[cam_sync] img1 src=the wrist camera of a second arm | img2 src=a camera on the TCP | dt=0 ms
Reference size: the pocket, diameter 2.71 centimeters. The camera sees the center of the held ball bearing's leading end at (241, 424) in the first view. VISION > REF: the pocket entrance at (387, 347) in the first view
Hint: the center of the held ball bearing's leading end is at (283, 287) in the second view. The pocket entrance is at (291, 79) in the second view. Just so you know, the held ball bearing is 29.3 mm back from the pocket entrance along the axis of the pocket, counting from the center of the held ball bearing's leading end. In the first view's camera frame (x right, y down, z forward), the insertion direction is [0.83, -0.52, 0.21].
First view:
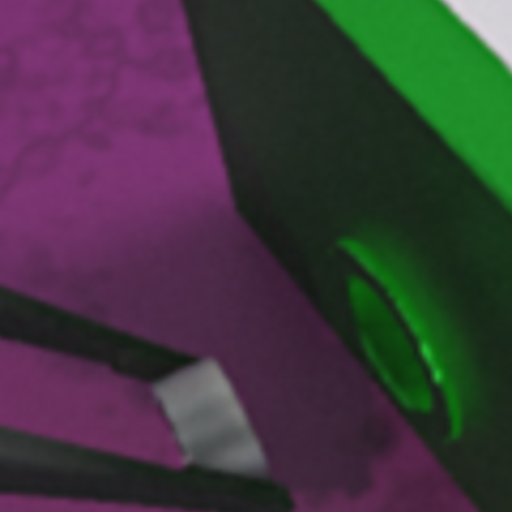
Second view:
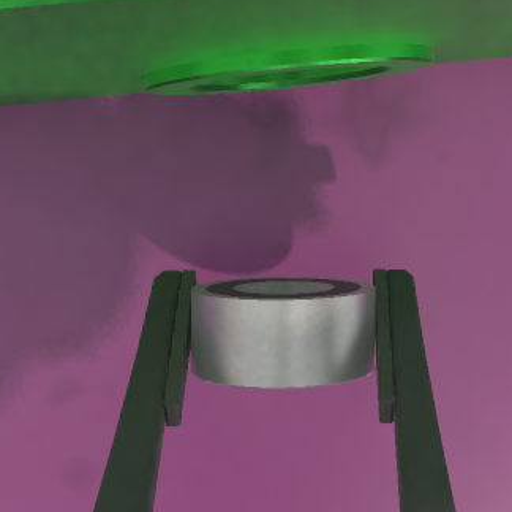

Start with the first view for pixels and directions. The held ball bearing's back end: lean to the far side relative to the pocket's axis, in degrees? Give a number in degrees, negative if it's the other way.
4

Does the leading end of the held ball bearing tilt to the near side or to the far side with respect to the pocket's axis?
Near side

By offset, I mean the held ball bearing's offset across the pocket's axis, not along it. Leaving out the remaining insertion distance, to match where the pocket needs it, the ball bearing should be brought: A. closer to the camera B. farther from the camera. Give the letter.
A

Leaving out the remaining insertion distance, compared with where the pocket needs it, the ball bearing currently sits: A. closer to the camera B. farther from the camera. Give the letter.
B
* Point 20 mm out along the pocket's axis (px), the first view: (293, 402)
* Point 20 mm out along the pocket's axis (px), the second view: (306, 220)
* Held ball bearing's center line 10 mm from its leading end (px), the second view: (283, 357)
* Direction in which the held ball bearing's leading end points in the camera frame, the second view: [0.00, -1.00, 0.03]
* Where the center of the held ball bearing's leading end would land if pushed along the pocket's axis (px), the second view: (263, 83)
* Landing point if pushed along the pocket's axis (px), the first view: (377, 343)

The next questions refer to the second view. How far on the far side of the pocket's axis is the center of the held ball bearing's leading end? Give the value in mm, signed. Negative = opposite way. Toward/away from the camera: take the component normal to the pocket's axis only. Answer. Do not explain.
3

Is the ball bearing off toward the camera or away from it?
away
